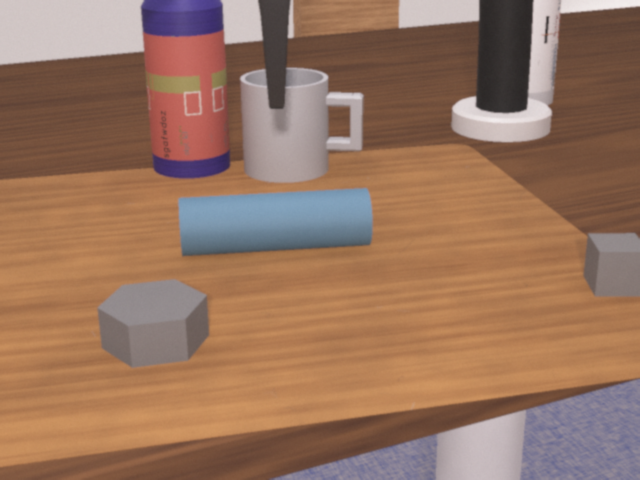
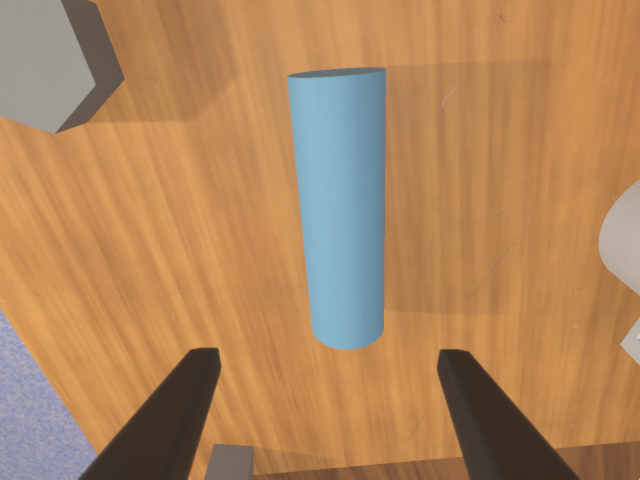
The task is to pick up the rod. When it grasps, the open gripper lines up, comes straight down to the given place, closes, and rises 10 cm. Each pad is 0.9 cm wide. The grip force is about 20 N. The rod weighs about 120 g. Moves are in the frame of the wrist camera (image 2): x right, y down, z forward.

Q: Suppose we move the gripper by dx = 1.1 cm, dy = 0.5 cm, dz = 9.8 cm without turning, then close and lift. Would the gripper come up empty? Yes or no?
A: No

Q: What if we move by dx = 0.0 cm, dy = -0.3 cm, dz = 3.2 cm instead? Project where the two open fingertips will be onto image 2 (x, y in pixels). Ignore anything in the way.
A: [243, 319] and [409, 320]

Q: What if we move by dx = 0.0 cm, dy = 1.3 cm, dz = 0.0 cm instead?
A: [220, 408] and [438, 410]
